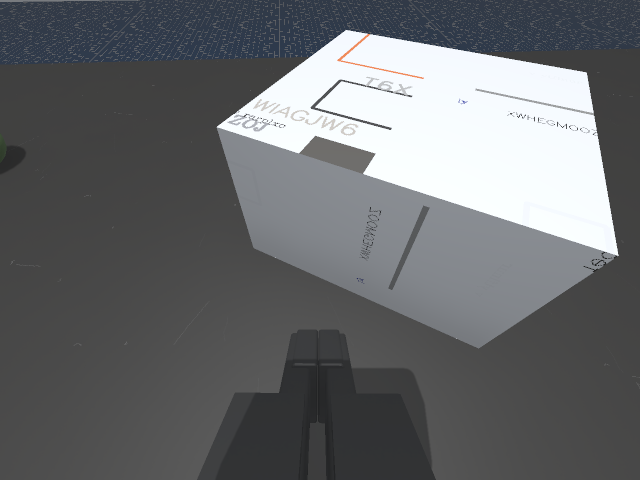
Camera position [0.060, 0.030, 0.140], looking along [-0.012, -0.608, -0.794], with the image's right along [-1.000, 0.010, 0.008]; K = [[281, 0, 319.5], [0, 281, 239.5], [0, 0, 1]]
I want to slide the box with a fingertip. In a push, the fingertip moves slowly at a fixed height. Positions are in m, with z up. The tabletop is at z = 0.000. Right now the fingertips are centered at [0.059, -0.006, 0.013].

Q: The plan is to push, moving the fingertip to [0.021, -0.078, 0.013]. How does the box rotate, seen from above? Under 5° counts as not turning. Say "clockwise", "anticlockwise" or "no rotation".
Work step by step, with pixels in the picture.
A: The push goes from [318, 353] to [382, 225].
In the picture, it goes mostly up.
The center of mass is at [403, 168]. Projected to the push's height, it's at [393, 203].
The push's line passes through the center of mass.
Pushing up, through the center of mass, slides it with almost no turn.
Answer: no rotation
